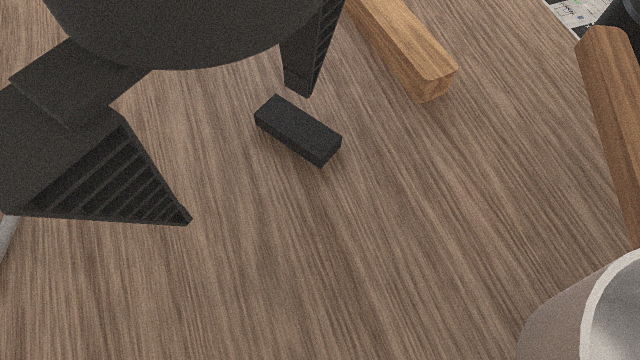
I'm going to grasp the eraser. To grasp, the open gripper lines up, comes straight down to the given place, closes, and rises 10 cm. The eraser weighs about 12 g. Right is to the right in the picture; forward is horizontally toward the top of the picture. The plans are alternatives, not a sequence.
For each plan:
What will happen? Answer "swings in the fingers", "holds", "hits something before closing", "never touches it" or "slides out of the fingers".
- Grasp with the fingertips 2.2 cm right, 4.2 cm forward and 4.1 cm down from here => holds
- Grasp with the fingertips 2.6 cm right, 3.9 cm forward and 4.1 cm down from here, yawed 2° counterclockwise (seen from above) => holds
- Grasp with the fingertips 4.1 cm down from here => hits something before closing
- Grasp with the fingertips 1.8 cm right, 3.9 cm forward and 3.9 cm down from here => holds
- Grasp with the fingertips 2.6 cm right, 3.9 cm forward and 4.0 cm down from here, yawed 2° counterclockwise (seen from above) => holds
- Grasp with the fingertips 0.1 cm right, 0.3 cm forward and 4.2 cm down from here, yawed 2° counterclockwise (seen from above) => hits something before closing
